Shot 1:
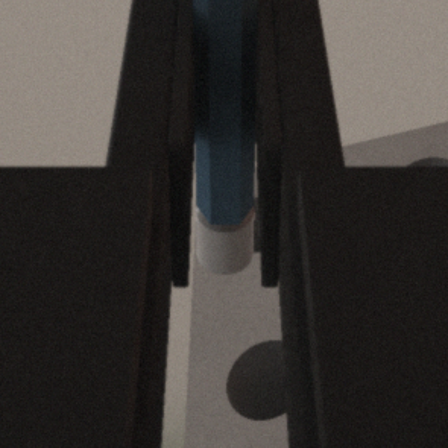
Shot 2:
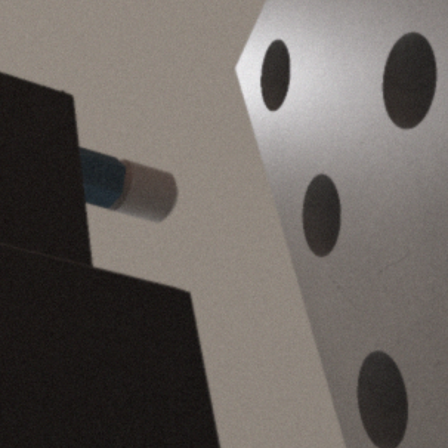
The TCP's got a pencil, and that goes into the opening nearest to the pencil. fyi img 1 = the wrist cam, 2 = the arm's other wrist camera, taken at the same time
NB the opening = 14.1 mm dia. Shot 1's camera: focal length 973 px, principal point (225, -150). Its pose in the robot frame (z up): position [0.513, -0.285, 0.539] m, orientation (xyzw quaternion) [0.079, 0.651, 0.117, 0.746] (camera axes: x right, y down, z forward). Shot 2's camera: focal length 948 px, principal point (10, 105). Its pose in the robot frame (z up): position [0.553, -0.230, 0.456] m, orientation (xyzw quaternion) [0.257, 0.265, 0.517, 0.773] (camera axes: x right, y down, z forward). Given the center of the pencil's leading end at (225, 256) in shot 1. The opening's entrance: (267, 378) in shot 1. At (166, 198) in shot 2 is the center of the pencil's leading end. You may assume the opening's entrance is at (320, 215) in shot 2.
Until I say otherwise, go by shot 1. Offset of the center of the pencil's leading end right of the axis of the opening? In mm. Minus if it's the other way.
1.7
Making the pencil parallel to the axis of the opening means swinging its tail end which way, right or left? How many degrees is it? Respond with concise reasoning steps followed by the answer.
Leading end at (225, 256)
30 mm back along its center line: (225, 98)
If it were straight, that would be at (160, 108)
The difference has a component of 63.0 px right
At about 7.17 px/mm, that's 63.0 / 7.17 = 8.8 mm
Its tail end leans asin(8.8 / 30) = 17° that way, so its leading end points left
Answer: 17 deg left
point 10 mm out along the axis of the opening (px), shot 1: (249, 338)
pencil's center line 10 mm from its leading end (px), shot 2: (114, 183)
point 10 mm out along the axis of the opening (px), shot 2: (264, 212)
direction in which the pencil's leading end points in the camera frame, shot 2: [0.90, 0.28, 0.34]
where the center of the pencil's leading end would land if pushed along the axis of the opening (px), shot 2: (323, 206)
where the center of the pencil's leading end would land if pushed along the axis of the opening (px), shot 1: (275, 373)
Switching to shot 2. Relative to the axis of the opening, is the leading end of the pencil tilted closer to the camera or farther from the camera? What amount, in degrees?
14 deg farther
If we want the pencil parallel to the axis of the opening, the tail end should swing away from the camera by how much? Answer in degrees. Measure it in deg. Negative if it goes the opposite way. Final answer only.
14
